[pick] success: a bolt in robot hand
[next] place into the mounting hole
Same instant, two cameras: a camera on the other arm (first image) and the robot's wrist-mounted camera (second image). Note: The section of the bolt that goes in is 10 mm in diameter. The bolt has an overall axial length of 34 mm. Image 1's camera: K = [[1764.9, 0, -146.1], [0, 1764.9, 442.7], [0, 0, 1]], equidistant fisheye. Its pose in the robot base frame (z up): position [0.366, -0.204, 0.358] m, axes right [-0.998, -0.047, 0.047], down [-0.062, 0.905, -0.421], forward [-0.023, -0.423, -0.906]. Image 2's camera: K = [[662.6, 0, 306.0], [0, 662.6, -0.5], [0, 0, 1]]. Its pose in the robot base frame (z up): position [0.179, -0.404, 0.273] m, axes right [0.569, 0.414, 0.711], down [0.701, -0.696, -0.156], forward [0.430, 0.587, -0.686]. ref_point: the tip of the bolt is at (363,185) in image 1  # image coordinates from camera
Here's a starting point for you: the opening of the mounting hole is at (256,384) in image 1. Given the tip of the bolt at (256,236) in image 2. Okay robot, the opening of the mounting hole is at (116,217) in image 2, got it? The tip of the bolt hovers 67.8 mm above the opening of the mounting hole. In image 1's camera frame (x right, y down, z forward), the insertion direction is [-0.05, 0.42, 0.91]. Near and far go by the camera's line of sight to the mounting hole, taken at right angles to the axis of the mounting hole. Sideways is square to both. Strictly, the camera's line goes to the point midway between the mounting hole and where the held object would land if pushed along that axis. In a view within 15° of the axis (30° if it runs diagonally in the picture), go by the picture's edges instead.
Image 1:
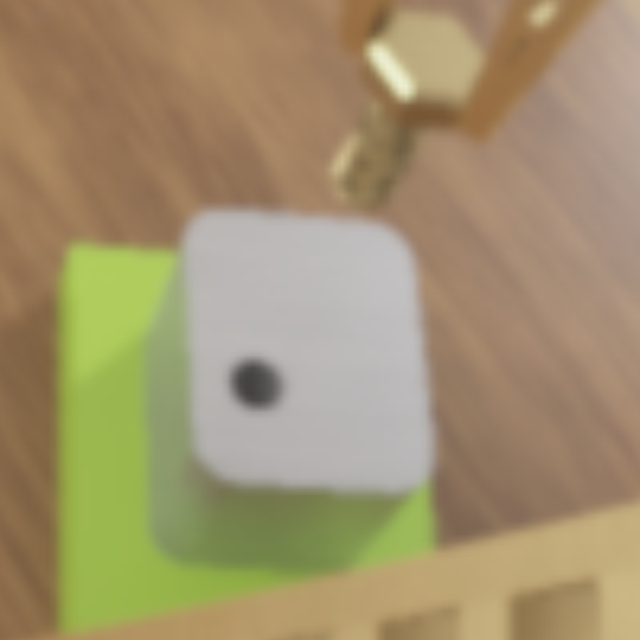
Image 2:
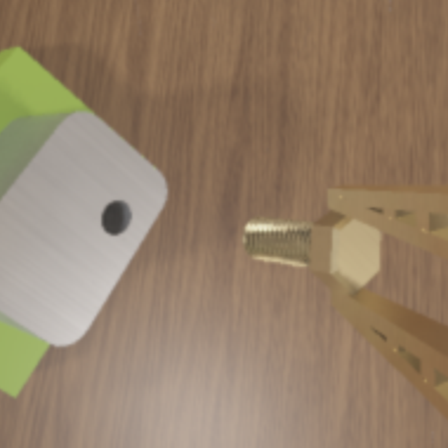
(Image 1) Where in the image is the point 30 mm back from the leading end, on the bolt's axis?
(424,69)

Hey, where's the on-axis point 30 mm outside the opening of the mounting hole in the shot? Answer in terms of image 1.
(299,305)

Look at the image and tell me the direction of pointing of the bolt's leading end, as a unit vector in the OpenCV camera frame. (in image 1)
[-0.05, 0.42, 0.91]

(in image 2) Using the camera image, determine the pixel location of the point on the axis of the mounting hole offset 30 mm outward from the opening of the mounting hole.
(170,224)

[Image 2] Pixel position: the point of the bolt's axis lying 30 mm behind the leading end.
(346,249)

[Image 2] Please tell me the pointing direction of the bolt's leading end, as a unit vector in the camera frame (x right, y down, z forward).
[-0.71, 0.16, 0.69]

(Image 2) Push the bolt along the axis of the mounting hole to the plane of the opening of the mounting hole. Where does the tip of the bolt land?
(116,218)

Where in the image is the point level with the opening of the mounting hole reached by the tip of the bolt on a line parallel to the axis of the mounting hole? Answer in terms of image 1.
(256,384)

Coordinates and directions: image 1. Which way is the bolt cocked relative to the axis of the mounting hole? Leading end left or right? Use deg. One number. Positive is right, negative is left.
-0.1

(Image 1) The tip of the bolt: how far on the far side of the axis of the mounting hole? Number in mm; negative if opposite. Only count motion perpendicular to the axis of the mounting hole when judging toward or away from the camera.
0.0
